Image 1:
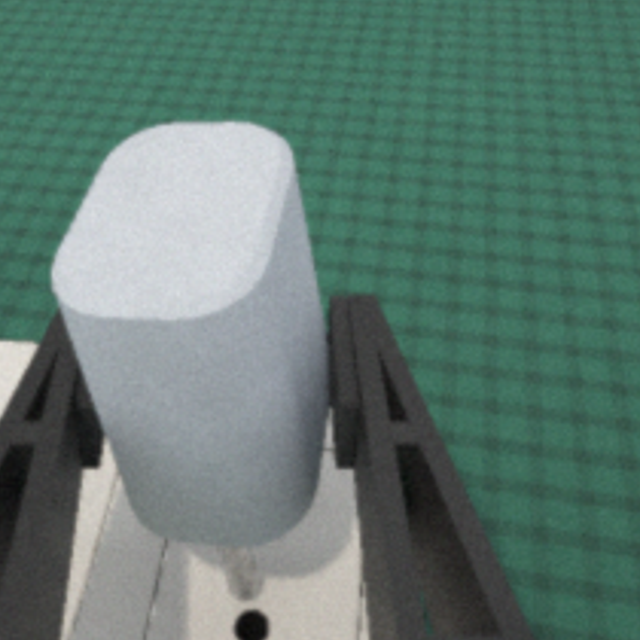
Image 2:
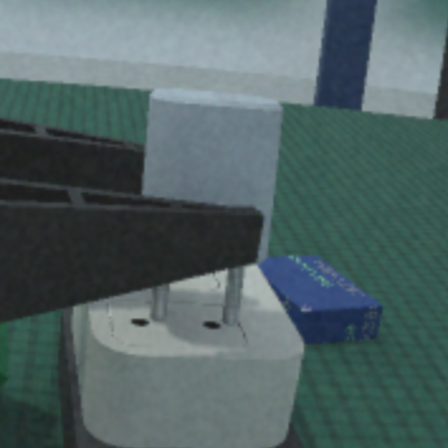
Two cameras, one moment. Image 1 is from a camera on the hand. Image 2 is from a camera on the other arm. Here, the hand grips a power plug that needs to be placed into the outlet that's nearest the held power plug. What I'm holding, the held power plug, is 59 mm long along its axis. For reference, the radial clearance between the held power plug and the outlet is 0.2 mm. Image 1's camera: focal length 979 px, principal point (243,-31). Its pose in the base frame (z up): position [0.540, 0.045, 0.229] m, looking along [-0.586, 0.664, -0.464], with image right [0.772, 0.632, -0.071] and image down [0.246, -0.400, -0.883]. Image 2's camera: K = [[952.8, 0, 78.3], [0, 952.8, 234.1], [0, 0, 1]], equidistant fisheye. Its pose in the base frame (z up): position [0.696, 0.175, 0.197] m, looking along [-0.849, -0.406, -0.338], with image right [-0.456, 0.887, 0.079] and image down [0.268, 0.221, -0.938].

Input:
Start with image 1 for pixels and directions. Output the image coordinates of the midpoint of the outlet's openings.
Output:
(261,555)

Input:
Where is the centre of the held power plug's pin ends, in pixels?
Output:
(259,519)

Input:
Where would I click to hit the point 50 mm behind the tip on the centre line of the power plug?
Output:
(190,257)

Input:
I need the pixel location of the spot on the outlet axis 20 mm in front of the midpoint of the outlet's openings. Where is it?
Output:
(252,460)

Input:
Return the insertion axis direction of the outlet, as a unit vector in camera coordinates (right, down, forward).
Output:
[0.07, 0.88, 0.46]

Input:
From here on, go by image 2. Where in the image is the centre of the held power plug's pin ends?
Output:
(194,321)

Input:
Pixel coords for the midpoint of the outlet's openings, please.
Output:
(176,323)

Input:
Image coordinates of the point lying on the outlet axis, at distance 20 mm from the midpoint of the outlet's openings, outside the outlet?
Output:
(185,251)

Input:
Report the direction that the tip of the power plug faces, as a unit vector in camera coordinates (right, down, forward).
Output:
[-0.07, 0.97, 0.24]

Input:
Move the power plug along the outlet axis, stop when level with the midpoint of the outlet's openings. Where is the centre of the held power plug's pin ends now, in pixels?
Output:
(193,322)

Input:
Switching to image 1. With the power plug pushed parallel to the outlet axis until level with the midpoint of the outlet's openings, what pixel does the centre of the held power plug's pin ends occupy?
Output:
(259,520)

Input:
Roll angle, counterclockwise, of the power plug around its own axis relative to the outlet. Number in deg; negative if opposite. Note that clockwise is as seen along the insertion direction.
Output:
-3

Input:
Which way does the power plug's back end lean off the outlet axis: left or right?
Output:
Left

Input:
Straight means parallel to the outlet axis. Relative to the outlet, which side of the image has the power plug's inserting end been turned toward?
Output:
Right

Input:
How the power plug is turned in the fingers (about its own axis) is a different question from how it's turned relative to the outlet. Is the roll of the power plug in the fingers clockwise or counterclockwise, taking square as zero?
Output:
Clockwise

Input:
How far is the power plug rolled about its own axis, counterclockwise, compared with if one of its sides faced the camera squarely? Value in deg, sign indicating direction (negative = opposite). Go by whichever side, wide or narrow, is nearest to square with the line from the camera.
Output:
-25

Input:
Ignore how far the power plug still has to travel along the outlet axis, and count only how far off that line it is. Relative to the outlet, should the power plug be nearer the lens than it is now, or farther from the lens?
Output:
Nearer

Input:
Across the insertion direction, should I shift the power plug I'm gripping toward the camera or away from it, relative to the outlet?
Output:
I should shift it toward the camera.

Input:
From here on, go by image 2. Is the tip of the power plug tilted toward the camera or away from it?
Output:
toward

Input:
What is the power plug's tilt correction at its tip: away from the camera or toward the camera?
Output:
The tip needs 6° away from the camera.
